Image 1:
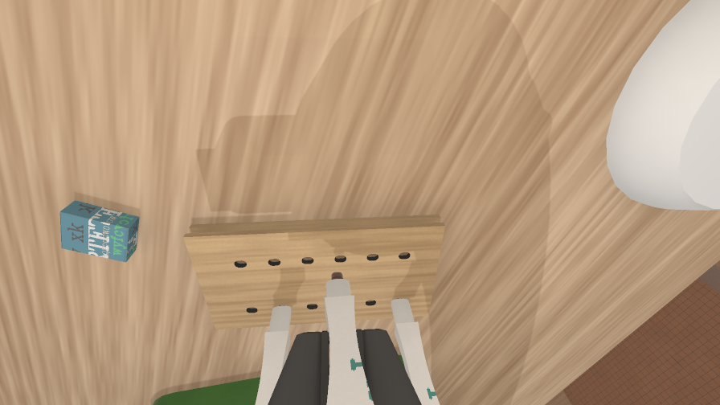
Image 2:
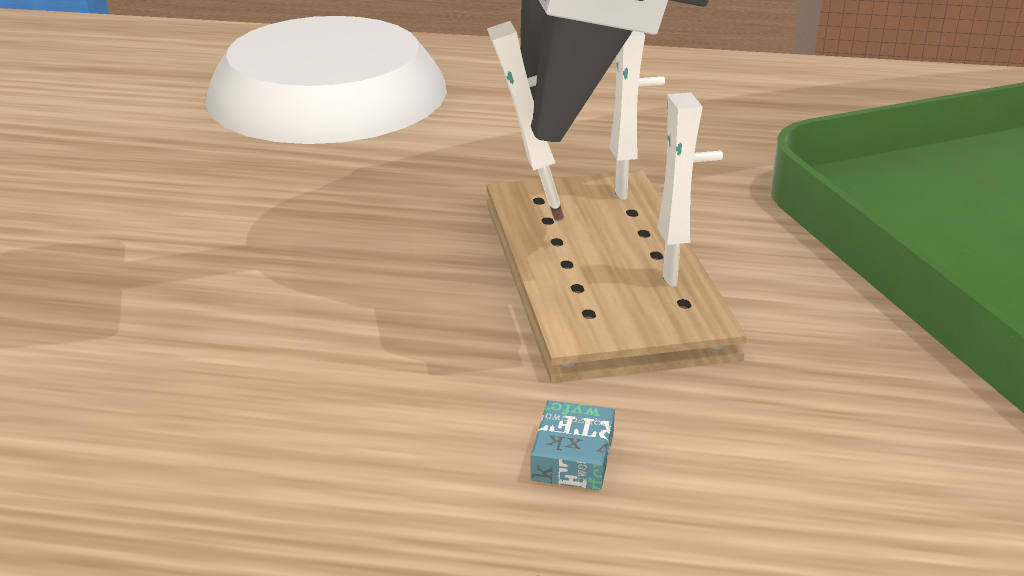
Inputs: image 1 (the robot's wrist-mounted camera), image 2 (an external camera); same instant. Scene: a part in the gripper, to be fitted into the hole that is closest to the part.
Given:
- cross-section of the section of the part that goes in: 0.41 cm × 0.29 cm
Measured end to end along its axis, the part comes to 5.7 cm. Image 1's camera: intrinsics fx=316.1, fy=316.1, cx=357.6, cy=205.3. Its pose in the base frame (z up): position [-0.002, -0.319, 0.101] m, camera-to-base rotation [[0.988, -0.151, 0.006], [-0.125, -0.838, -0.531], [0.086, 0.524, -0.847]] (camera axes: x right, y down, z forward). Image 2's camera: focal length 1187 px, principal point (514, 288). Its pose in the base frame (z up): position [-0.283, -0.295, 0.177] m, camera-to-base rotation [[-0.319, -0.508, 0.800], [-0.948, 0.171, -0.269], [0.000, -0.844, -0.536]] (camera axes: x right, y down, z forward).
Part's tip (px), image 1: (336, 275)
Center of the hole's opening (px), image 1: (340, 259)
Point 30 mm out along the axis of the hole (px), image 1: (344, 324)
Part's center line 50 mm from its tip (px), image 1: (347, 390)
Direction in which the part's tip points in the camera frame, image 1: [-0.11, -0.27, 0.96]
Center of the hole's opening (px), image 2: (557, 242)
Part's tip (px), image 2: (558, 218)
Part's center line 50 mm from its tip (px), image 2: (509, 56)
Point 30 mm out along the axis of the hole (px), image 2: (559, 146)
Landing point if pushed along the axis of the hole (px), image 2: (558, 245)
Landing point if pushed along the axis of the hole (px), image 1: (336, 259)

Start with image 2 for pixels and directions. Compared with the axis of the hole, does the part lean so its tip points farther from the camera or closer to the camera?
Farther

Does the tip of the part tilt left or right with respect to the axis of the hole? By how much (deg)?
Right, 16°

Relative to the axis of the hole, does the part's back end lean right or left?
Left

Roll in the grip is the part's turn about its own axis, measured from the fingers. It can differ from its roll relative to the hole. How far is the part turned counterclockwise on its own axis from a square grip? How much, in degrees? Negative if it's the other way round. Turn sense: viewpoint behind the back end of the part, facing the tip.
1

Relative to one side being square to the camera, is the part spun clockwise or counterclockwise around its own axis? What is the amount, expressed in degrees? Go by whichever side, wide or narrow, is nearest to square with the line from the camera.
Unclear from this view: probably between 5° clockwise and 28° counterclockwise. I'd look again from closer, or from another side.

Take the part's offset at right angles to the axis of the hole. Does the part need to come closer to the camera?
No.

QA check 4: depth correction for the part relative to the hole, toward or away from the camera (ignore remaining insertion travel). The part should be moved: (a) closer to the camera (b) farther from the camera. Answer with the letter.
b

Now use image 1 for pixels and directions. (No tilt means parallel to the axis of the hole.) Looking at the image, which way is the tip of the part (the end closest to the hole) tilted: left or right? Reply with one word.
left

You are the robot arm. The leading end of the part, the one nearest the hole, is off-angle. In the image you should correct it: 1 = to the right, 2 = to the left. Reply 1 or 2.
1
